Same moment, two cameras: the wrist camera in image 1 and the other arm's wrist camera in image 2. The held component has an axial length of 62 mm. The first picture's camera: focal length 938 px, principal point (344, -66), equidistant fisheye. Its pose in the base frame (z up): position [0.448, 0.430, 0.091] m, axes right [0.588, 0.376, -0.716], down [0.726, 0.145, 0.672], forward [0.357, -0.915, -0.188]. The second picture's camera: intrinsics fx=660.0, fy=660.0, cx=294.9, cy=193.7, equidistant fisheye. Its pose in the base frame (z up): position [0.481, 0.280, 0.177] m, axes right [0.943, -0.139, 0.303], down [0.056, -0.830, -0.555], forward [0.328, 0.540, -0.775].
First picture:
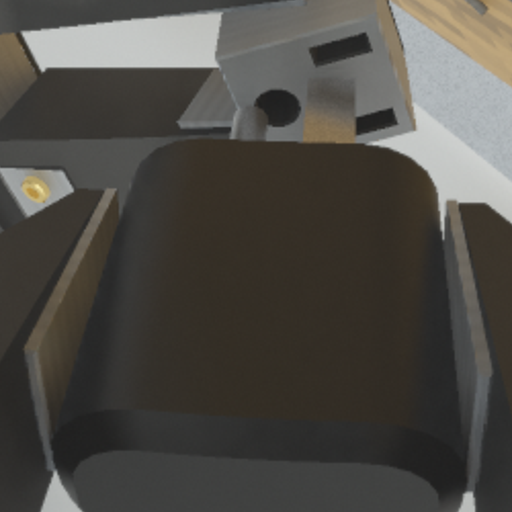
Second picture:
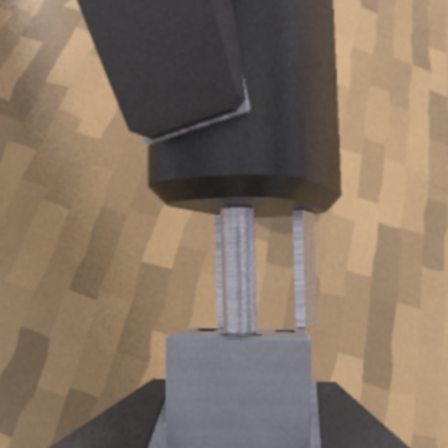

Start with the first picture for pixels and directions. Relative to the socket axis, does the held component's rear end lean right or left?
Left
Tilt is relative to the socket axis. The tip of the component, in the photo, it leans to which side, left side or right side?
right
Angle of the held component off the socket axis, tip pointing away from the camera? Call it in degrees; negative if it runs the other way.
1
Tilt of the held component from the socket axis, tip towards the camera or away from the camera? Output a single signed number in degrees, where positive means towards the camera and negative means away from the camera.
-1
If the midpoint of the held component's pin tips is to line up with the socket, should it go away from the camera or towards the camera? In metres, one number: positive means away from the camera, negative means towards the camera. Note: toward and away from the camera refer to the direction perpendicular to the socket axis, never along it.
-0.003
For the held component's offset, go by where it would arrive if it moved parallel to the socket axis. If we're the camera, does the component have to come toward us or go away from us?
toward us
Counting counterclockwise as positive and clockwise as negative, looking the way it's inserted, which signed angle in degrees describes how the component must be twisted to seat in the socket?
18°
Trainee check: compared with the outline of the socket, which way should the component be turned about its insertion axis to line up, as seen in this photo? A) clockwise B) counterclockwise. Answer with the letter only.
B
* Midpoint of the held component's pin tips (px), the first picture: (294, 119)
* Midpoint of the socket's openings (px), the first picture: (318, 97)
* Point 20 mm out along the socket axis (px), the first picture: (319, 193)
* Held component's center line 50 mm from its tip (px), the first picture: (264, 413)
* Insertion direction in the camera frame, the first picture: [-0.03, -0.42, 0.91]
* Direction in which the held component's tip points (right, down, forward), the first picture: [0.01, -0.40, 0.92]
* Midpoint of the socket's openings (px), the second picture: (243, 332)
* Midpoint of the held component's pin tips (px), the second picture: (255, 330)
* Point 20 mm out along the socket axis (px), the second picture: (245, 203)
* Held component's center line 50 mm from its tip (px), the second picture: (249, 8)
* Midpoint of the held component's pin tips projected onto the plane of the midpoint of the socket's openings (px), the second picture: (255, 334)
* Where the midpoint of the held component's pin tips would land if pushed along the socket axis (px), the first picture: (294, 117)
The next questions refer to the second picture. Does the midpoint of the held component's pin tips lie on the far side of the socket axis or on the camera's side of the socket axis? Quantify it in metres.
Camera's side, 0.004 m
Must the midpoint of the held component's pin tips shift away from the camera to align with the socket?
Yes
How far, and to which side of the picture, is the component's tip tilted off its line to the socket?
2° to the right
